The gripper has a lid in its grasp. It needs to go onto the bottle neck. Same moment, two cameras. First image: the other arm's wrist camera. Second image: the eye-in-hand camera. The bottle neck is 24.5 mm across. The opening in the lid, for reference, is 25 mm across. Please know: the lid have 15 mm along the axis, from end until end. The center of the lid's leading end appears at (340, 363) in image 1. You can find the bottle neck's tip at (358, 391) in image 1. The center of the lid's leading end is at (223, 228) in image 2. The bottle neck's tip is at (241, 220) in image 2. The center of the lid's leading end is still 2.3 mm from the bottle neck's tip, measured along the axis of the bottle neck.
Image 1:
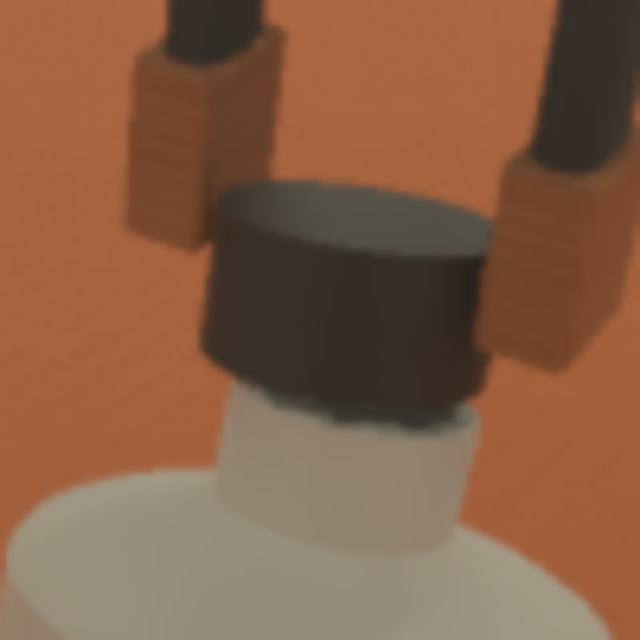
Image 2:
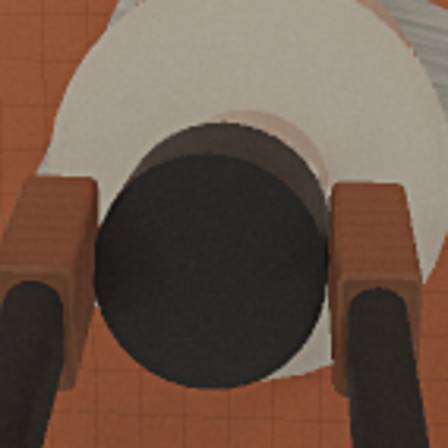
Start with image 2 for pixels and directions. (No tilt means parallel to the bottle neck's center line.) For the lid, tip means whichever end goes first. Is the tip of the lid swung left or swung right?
It's swung right.
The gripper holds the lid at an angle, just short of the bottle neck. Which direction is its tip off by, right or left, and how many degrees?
Right, 2 degrees
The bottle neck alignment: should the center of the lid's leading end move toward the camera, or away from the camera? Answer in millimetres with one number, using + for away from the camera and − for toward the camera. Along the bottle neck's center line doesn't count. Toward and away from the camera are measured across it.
-0.8
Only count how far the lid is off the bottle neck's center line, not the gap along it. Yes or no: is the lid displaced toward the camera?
No
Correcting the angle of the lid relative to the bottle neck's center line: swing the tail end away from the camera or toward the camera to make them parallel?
Toward
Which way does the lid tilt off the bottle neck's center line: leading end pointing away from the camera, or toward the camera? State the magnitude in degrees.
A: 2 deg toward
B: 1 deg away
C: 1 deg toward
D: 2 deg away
A
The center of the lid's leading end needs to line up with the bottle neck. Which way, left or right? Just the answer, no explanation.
Right
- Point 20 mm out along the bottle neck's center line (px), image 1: (401, 194)
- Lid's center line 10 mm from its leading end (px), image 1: (356, 265)
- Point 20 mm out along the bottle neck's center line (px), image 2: (231, 273)
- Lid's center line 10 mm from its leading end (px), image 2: (214, 256)
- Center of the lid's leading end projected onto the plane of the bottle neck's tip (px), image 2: (225, 223)
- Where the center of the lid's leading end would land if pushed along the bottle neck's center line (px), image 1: (335, 385)
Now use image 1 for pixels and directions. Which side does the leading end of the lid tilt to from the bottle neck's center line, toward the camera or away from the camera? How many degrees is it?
1 deg away
